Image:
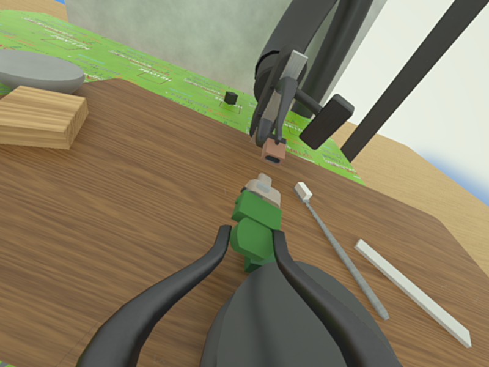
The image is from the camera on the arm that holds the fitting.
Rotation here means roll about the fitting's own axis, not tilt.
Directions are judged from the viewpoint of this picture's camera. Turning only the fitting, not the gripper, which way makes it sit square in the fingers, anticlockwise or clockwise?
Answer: Anticlockwise
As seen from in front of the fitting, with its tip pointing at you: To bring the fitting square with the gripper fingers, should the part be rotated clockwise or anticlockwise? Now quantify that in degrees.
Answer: 28 degrees clockwise
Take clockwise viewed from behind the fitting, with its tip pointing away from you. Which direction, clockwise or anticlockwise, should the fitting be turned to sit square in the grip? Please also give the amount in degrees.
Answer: 28 degrees anticlockwise
